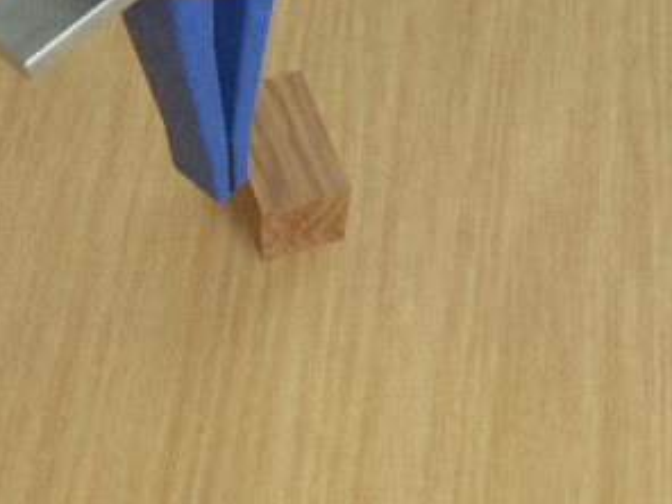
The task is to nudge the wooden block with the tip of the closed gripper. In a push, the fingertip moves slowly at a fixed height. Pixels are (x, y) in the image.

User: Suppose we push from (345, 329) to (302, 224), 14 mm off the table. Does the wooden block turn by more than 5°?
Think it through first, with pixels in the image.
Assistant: In the image, it goes mostly up.
The center of mass is at (281, 167). Projected to the push's height, it's at (280, 172).
The push's line passes through the center of mass.
Pushing up, through the center of mass, slides it with almost no turn.
Answer: No.
